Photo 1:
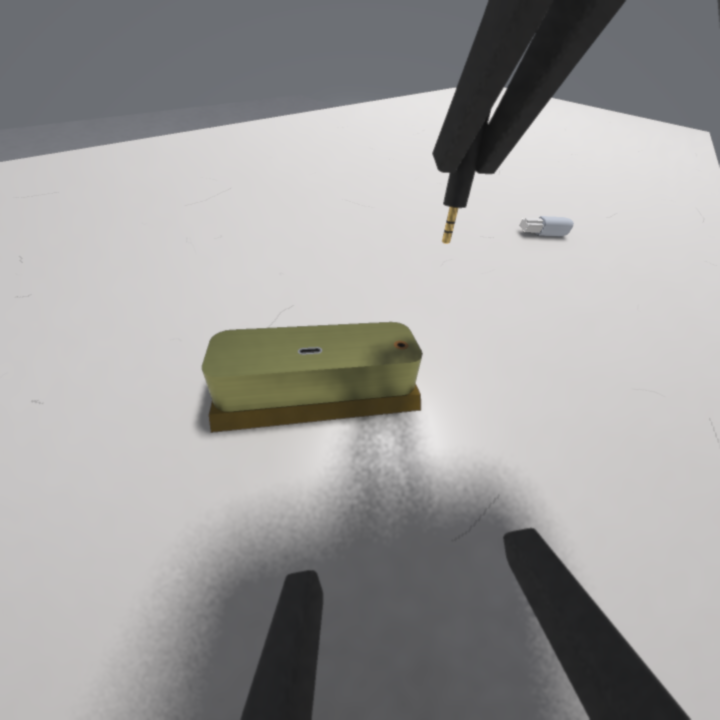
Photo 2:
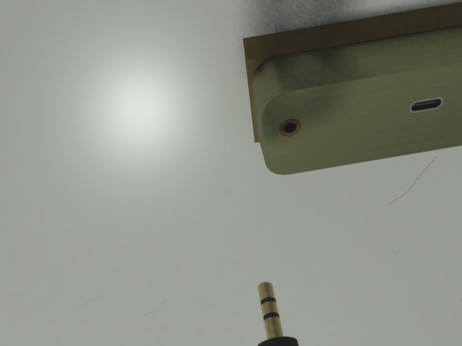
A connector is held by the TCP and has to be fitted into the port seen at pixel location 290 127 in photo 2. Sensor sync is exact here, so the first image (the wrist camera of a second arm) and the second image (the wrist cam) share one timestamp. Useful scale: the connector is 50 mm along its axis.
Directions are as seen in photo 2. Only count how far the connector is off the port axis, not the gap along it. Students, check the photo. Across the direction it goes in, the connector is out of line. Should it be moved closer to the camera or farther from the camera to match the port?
Closer

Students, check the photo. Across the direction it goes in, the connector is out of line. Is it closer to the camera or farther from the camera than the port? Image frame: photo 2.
Farther

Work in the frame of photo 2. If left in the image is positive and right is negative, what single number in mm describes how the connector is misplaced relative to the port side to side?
+17.6 mm
